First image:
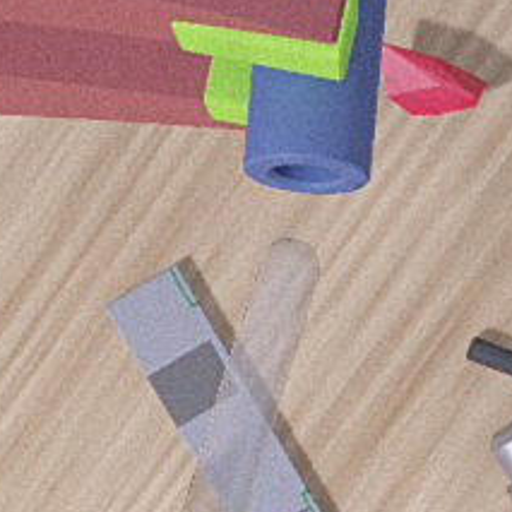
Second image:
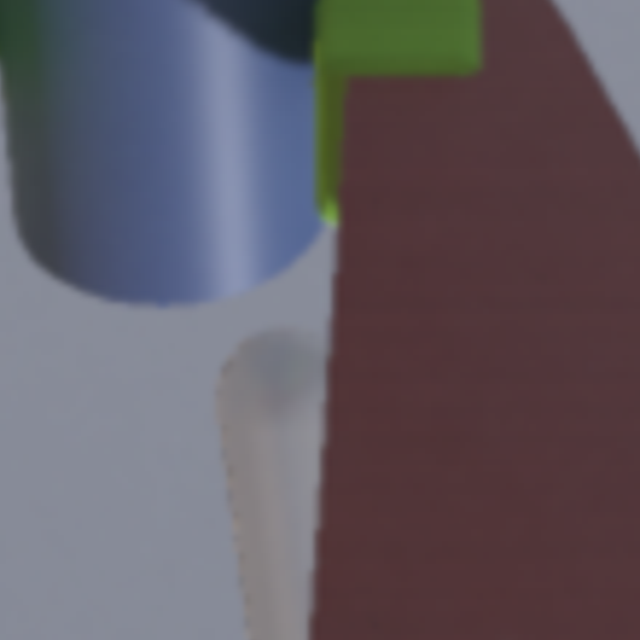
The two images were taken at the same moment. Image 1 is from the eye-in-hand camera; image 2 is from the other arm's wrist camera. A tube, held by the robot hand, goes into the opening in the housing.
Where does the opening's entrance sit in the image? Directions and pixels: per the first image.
(306, 176)
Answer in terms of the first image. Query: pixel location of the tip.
(298, 240)
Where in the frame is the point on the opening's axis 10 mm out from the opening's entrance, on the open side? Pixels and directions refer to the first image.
(299, 249)
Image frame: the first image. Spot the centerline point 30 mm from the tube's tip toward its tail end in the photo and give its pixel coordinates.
(232, 453)
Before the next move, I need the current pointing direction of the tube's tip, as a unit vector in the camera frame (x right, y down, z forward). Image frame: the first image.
[0.30, -0.95, 0.05]
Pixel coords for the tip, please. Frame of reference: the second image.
(278, 337)
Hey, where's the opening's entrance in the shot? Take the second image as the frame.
(172, 206)
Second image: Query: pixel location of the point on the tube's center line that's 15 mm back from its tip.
(305, 553)
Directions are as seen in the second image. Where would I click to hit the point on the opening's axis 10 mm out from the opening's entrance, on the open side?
(180, 339)
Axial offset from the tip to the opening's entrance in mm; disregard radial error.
10 mm
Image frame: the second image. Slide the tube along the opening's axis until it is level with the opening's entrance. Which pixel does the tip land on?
(273, 202)
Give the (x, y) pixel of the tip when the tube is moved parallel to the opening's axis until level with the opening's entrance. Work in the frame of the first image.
(305, 164)
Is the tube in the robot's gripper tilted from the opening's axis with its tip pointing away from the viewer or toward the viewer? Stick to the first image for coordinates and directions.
away
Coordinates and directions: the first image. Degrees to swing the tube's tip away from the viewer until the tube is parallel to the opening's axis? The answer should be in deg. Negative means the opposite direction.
-4
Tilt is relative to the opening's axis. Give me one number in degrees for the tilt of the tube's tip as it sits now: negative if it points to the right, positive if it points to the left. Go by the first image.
-12°
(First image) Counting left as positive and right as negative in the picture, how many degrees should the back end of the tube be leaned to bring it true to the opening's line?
-12°
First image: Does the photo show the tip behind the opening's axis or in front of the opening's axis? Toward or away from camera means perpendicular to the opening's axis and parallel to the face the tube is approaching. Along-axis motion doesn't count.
in front
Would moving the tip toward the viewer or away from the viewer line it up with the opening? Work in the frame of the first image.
away
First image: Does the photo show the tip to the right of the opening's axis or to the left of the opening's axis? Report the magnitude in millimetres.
0 mm
